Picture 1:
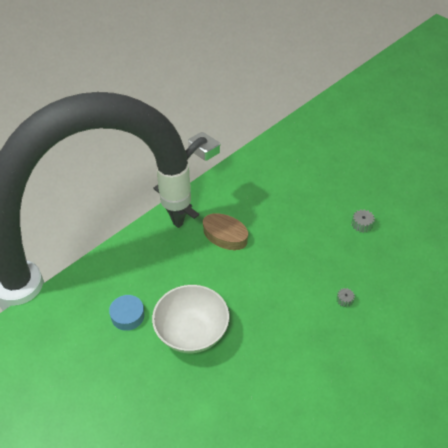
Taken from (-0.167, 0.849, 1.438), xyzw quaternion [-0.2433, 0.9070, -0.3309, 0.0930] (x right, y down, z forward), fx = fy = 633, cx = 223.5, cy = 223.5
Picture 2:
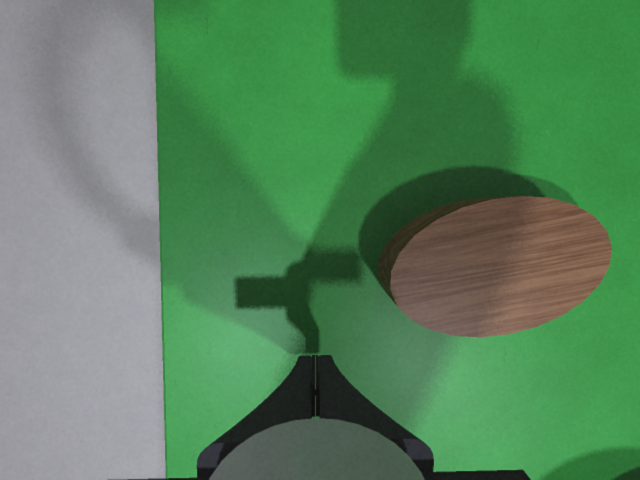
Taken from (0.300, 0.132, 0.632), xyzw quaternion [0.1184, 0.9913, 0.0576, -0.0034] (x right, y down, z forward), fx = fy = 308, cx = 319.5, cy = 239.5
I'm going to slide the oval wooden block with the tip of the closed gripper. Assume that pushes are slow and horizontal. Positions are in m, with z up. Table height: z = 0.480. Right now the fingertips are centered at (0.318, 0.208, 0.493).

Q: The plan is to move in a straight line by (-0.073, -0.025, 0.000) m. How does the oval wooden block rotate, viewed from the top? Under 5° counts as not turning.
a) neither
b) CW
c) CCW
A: a

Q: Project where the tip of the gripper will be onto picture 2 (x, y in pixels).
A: (454, 282)

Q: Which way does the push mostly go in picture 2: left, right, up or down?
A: right
